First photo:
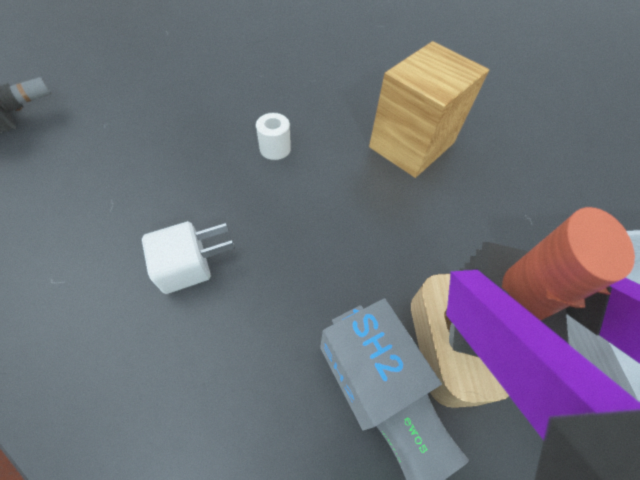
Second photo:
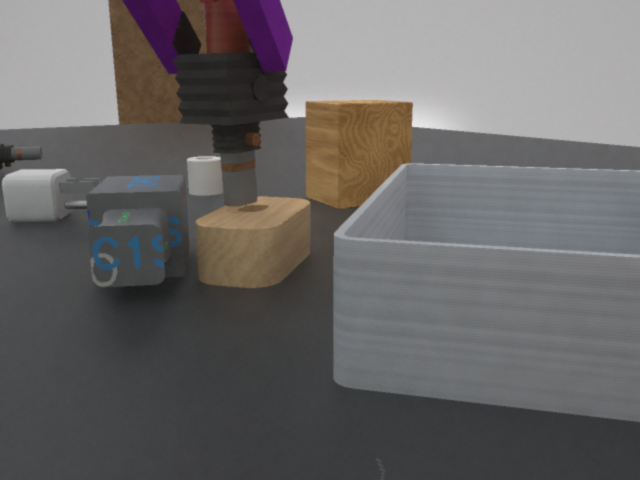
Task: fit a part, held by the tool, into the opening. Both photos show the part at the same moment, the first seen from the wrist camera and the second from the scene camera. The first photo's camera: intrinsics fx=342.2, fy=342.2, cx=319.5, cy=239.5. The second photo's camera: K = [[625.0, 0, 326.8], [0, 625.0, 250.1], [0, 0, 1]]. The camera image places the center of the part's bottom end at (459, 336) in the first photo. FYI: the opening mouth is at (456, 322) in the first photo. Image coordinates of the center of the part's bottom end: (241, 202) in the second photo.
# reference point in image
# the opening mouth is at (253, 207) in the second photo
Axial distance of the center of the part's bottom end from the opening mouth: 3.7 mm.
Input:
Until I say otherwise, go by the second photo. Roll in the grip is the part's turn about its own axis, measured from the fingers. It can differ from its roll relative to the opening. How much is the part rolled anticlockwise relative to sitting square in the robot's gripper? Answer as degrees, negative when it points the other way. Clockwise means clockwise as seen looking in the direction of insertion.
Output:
-20

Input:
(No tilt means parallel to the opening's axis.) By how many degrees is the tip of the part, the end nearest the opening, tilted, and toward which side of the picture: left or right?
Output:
2° to the right

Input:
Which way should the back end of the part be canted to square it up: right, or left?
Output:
It should be canted right.

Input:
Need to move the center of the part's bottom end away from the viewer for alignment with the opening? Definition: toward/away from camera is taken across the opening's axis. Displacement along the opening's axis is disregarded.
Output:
yes

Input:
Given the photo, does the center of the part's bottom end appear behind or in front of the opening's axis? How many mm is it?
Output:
in front, 7 mm

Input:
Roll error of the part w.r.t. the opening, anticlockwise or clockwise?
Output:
clockwise

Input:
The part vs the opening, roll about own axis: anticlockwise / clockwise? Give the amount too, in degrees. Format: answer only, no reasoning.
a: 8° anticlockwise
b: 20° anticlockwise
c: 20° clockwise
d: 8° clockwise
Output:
c
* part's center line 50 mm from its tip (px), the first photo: (511, 301)
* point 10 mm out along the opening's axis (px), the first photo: (464, 315)
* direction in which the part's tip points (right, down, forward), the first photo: [-0.01, 0.49, 0.87]
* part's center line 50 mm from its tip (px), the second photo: (232, 78)
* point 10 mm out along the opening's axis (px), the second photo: (252, 184)
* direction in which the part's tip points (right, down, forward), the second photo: [0.03, 0.96, 0.29]
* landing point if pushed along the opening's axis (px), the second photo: (241, 211)
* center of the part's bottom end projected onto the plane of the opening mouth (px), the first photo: (456, 338)
